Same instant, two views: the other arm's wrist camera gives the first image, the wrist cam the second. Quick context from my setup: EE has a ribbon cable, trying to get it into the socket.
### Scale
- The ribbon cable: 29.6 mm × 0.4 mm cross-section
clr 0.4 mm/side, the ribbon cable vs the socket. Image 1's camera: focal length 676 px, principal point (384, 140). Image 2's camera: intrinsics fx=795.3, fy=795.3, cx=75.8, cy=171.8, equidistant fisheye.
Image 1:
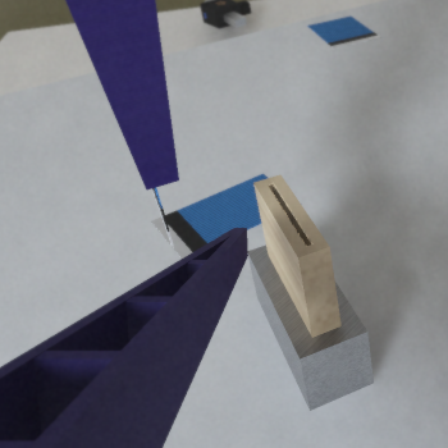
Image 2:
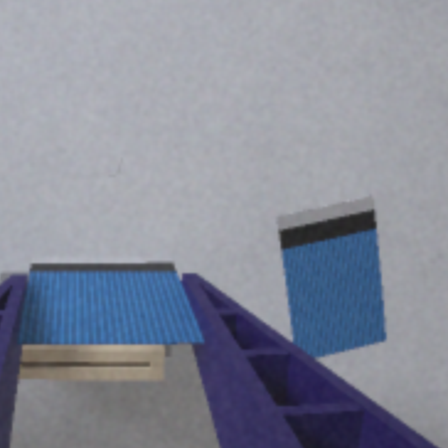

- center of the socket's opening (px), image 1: (288, 212)
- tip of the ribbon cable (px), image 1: (160, 212)
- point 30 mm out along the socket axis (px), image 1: (269, 105)
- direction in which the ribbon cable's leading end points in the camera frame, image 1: [0.08, 0.87, 0.49]
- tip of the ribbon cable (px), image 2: (101, 258)
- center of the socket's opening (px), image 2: (85, 365)
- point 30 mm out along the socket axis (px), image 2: (86, 427)
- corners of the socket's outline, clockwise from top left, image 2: (20, 362), (149, 363), (149, 367), (20, 366)
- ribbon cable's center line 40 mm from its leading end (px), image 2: (109, 328)
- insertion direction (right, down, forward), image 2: [0.00, -0.19, 0.98]
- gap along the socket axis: 9 mm
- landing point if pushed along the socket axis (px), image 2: (100, 246)
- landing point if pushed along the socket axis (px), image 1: (169, 243)
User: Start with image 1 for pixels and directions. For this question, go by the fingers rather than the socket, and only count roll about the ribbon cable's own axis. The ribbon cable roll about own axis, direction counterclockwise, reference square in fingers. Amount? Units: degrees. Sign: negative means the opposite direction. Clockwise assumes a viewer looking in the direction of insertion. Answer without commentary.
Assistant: 0
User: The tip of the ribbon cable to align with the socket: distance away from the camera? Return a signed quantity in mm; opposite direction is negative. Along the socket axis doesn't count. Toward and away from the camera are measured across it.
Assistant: +1
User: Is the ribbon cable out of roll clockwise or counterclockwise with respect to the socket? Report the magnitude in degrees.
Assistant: counterclockwise, 1°
